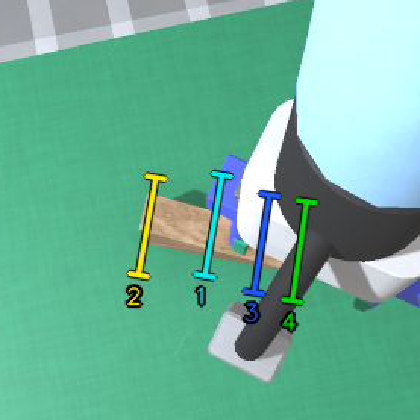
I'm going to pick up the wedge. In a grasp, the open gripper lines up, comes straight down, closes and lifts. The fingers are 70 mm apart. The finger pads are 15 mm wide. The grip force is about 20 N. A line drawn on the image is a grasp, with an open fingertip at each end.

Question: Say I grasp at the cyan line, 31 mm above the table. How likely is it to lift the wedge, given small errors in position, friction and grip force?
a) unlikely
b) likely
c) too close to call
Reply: a
